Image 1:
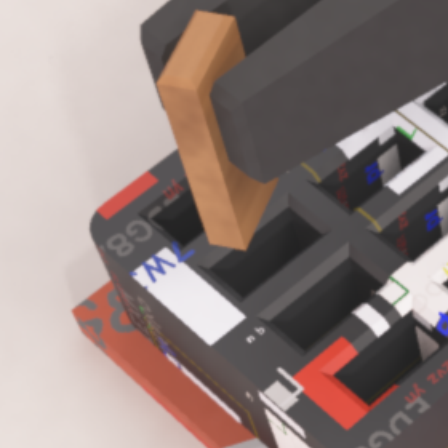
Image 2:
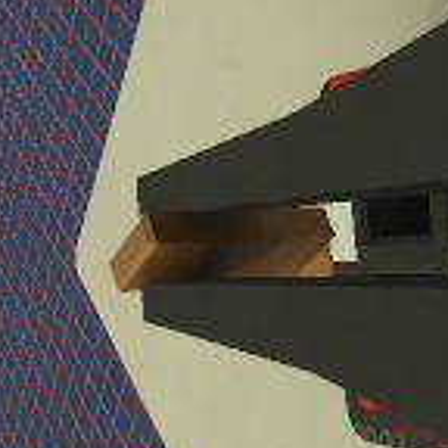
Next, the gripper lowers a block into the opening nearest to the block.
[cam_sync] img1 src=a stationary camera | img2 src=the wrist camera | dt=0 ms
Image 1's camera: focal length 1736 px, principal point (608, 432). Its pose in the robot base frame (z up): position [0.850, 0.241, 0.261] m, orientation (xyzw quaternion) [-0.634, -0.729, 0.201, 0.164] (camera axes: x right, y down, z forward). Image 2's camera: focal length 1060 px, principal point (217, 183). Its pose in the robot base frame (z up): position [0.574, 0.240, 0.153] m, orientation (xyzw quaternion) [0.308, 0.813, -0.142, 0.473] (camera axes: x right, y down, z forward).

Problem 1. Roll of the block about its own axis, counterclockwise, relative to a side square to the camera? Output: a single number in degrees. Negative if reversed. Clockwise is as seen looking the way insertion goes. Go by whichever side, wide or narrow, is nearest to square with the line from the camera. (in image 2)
29
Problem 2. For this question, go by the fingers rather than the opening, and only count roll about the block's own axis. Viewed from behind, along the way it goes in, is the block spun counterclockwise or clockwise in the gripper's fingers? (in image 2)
counterclockwise
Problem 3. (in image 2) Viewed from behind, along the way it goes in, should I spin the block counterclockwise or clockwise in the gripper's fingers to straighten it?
clockwise
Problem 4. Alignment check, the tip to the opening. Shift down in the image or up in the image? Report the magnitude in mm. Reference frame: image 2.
up, 3.8 mm
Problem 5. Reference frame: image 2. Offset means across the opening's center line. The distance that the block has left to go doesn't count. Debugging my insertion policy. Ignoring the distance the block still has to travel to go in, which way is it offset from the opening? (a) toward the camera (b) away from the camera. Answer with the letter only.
b
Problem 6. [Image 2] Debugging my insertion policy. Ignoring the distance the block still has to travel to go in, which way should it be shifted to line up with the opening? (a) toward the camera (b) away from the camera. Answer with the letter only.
a
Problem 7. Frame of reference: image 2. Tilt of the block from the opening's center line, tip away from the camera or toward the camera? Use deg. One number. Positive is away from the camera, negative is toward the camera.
2
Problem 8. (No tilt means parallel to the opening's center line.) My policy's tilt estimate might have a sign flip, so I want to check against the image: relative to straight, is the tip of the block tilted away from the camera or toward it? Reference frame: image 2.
The tip is tilted away from the camera.
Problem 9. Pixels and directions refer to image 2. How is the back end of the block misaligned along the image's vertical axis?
Tilted up
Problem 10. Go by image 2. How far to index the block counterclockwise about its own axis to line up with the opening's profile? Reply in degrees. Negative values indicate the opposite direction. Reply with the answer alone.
-29
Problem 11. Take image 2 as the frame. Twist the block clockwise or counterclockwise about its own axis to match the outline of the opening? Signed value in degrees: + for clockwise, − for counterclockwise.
29
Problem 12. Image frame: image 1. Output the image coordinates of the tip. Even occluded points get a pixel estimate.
(245, 215)
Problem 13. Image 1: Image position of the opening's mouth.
(264, 246)
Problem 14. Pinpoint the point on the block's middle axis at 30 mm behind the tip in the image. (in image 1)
(203, 74)
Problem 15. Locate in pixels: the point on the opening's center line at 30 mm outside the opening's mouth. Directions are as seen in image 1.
(226, 126)
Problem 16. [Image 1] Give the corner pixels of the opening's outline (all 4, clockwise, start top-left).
(206, 263), (287, 201), (321, 229), (241, 293)
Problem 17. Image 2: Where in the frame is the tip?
(311, 243)
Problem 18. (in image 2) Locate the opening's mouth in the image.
(391, 213)
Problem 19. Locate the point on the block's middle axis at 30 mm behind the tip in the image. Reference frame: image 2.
(159, 251)
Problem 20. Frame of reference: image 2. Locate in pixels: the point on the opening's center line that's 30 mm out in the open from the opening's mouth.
(247, 227)
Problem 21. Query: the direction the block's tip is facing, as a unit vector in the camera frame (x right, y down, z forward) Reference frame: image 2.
[0.84, -0.01, 0.54]
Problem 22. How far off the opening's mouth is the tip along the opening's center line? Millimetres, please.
15.2 mm
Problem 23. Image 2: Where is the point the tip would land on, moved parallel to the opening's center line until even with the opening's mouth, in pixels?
(380, 235)
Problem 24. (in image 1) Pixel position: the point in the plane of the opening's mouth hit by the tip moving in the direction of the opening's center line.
(264, 272)
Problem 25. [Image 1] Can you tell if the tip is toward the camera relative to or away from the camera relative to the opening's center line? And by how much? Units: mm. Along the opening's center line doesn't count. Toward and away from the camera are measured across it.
toward, 5.0 mm
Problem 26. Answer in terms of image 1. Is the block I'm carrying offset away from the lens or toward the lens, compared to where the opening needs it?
It's offset toward the lens.
